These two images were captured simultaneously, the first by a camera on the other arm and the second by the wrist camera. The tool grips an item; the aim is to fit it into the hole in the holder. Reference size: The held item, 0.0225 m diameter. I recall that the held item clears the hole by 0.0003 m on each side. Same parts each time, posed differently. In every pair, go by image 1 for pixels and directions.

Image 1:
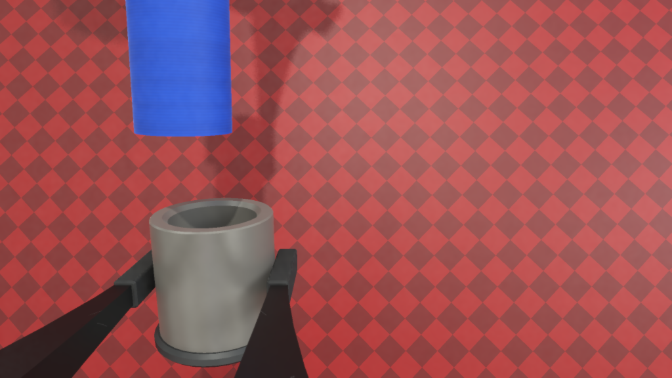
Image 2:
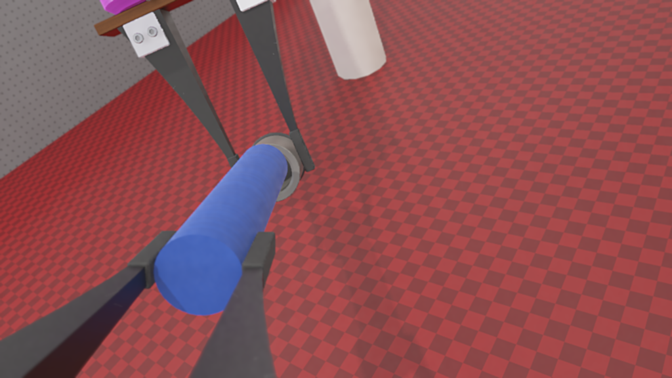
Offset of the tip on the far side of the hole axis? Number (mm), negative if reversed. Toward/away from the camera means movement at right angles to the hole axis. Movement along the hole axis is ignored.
-6

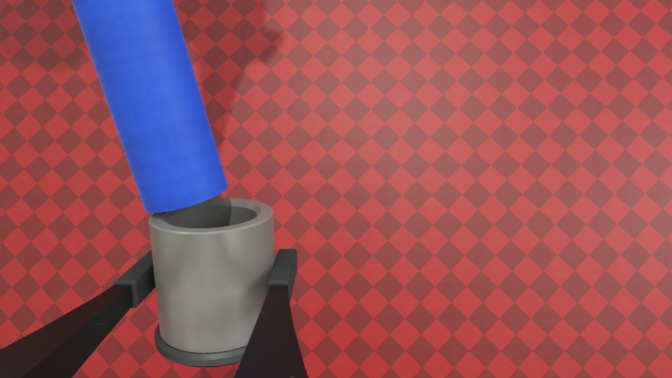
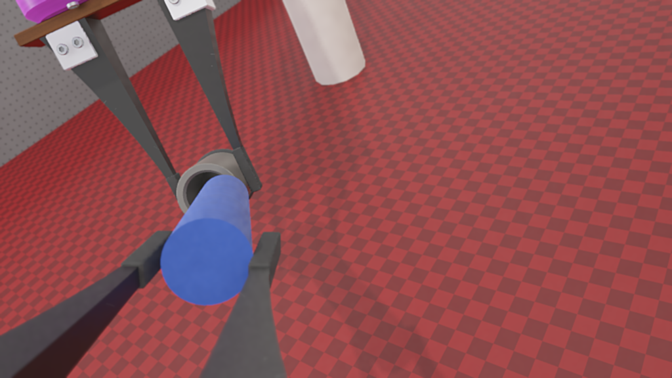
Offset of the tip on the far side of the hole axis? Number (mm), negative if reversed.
6

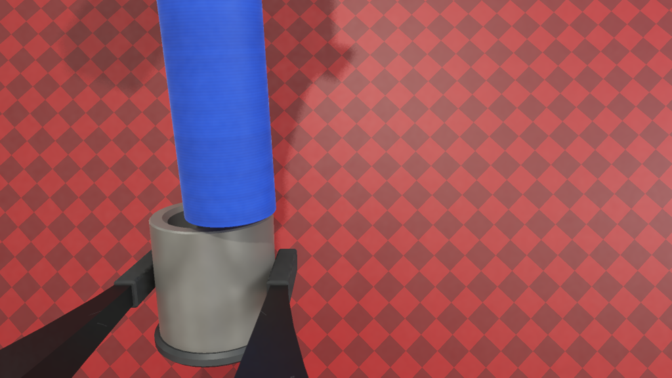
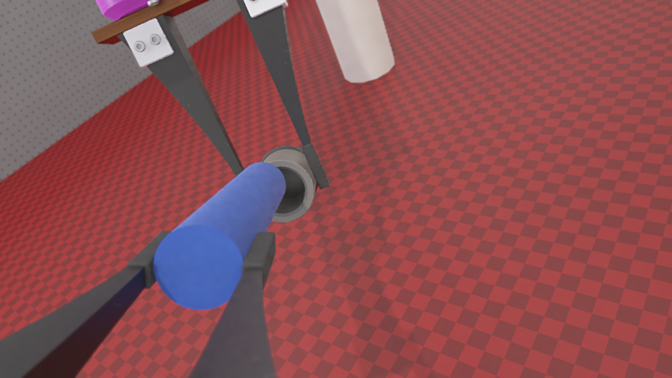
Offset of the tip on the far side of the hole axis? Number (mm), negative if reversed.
-9

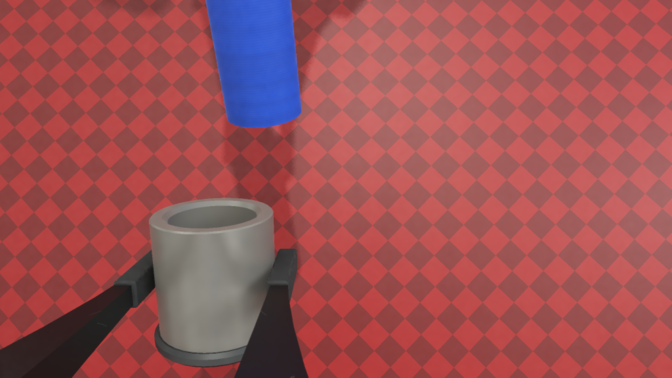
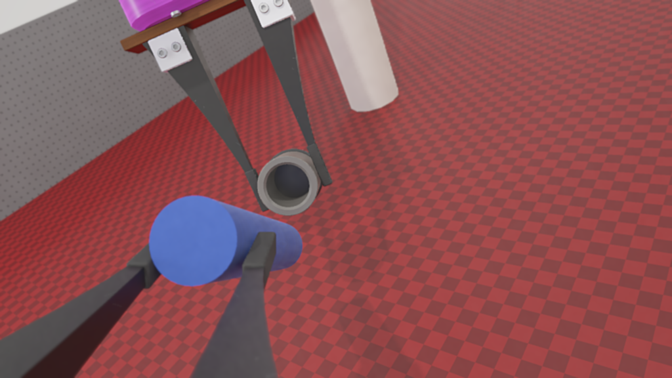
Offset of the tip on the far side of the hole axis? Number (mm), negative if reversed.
20
